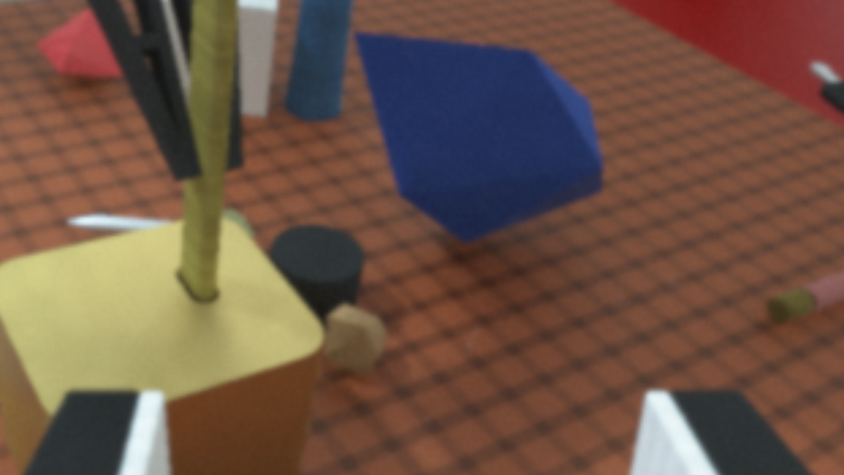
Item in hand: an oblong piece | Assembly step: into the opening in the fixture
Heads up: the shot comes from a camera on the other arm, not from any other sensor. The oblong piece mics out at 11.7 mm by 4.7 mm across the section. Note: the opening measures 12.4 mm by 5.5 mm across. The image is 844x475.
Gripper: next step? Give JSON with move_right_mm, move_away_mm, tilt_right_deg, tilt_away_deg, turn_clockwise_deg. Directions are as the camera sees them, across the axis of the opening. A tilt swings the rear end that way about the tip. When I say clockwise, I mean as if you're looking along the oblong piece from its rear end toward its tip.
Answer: {"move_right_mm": -0.1, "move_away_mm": 0.3, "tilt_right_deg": 0, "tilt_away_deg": 0, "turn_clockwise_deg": 0}
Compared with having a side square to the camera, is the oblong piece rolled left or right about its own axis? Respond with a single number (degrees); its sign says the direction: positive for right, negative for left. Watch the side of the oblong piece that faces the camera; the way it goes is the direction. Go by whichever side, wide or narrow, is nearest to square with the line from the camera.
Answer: +28
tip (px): (197, 283)
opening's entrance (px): (197, 283)
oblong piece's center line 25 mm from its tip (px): (203, 187)
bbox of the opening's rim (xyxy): [177, 266, 216, 301]
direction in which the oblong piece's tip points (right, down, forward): [-0.12, 0.78, 0.61]
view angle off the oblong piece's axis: 50 degrees
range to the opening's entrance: 21.0 cm
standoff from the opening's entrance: 0.2 mm
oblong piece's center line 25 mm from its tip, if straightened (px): (203, 187)
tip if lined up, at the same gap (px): (197, 282)
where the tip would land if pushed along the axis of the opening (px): (197, 284)
